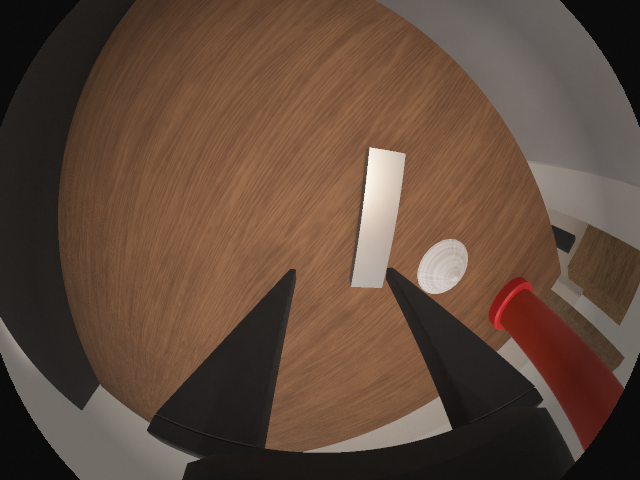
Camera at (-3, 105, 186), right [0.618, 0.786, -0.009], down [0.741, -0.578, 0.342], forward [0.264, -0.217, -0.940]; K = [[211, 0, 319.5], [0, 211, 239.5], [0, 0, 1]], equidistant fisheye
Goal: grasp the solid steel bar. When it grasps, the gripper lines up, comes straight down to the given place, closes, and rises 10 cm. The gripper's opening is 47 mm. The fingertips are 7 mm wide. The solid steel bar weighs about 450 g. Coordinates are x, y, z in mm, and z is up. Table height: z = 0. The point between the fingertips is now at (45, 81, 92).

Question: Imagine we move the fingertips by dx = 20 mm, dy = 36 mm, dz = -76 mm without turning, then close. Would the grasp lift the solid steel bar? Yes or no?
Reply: No
